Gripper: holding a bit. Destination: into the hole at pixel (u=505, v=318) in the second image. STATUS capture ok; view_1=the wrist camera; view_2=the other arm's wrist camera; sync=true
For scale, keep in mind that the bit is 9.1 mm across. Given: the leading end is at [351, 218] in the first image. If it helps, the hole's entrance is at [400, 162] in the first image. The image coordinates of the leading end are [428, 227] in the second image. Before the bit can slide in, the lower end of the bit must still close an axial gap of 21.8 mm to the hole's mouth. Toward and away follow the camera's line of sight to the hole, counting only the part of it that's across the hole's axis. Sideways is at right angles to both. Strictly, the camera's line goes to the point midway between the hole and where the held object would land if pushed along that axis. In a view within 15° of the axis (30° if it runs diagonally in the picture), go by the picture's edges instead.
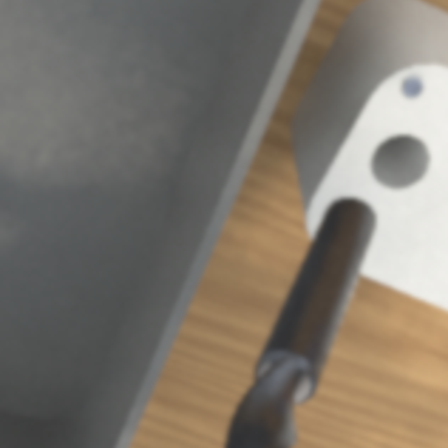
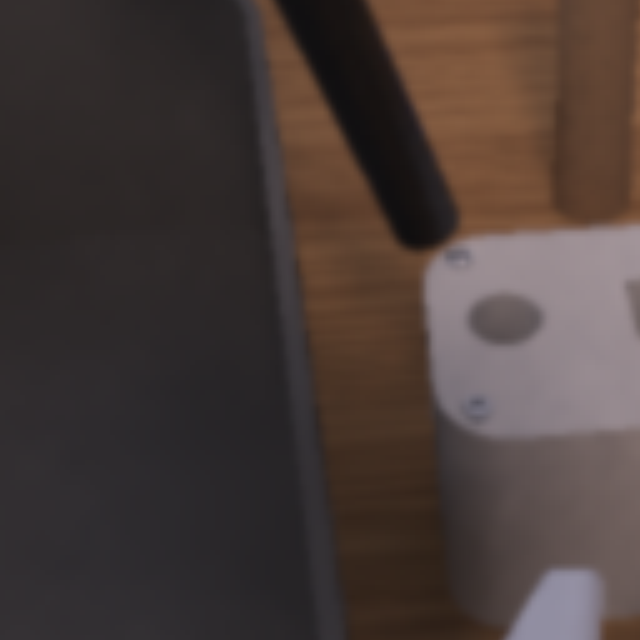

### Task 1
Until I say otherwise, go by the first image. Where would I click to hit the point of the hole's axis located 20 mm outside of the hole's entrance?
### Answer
[418, 210]
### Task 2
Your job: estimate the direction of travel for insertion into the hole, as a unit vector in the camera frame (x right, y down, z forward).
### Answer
[0.05, -0.55, 0.83]
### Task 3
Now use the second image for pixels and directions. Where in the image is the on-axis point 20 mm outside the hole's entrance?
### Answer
[503, 208]
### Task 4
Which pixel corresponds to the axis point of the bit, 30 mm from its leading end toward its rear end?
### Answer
[350, 61]
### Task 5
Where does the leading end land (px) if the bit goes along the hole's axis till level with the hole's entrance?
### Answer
[436, 349]
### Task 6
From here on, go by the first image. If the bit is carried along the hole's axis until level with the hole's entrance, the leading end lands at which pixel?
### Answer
[337, 165]
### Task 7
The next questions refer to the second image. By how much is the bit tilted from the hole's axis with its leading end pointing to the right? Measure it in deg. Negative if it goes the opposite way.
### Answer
14
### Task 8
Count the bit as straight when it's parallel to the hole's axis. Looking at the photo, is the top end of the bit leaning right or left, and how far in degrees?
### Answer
Left, 14°
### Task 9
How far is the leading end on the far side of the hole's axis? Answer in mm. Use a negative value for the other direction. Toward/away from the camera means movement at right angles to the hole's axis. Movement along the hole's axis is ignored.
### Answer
-5.8
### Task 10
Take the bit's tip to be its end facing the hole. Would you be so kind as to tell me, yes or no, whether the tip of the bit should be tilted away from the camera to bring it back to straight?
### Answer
No
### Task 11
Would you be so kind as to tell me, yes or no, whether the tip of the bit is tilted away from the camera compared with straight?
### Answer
Yes
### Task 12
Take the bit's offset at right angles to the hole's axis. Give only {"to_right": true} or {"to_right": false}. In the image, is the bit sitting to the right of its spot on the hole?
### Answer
{"to_right": false}
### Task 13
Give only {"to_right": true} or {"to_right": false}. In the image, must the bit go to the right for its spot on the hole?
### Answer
{"to_right": true}
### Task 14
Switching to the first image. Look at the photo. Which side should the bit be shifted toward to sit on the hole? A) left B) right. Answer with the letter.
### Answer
B
